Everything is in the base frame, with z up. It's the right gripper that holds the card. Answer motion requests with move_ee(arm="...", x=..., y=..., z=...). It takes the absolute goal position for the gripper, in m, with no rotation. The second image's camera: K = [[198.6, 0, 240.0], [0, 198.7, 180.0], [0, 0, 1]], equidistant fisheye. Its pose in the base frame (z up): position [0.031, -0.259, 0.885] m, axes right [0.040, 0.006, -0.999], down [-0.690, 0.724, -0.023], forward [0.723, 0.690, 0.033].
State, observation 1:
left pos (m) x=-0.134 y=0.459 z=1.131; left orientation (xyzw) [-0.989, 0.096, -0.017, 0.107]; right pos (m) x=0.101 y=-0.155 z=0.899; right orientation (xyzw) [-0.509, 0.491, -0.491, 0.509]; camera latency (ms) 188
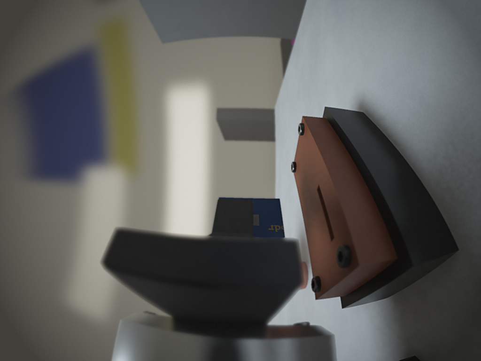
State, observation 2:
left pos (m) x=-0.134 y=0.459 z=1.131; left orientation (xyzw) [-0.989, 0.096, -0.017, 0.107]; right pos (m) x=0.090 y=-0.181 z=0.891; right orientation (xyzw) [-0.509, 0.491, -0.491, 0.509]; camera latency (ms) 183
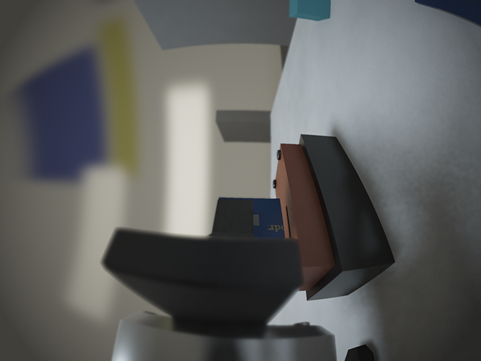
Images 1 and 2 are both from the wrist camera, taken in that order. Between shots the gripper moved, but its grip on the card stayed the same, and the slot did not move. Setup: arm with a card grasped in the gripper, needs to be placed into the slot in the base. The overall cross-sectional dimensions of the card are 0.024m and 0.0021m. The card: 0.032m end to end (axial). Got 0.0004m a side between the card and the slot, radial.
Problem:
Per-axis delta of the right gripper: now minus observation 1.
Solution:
x=-0.011 y=-0.026 z=-0.008
